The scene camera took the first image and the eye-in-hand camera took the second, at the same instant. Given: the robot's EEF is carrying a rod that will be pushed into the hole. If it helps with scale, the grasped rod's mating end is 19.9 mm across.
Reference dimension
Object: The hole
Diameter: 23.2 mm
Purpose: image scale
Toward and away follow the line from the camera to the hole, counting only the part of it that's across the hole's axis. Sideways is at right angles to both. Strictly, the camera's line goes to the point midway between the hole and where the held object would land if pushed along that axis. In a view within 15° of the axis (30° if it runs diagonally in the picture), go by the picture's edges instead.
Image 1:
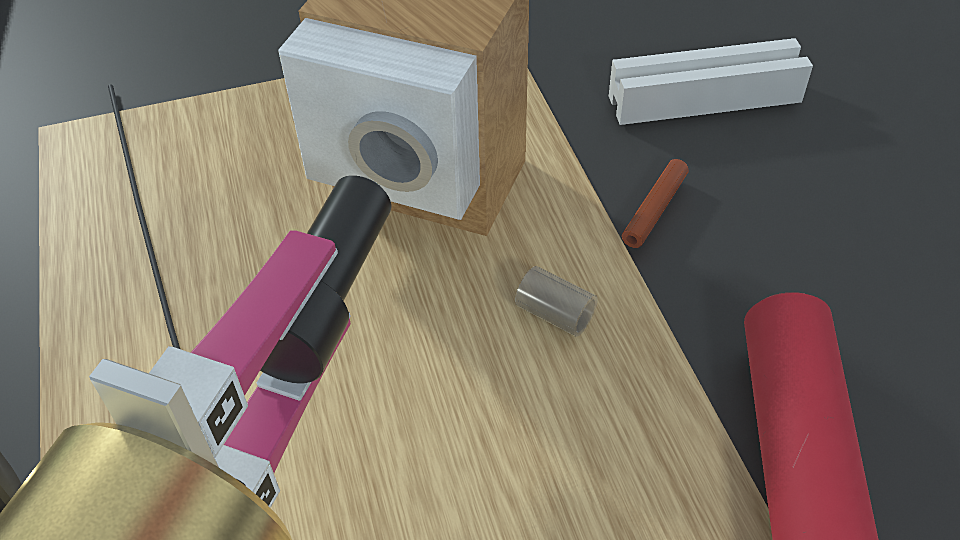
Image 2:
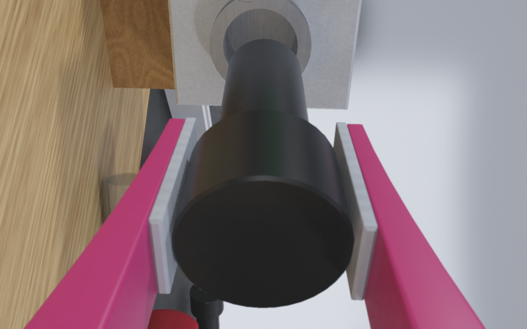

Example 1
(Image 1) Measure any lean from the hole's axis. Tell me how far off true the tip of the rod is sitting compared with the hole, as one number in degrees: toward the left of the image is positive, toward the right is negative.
2.9°

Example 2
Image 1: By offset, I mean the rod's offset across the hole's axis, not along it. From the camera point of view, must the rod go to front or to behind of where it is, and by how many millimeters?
To behind, 1.7 mm

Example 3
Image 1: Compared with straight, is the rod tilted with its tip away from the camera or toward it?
It's tilted with its tip away from the camera.

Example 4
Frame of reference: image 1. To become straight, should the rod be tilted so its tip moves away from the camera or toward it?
It should be tilted so its tip moves toward the camera.
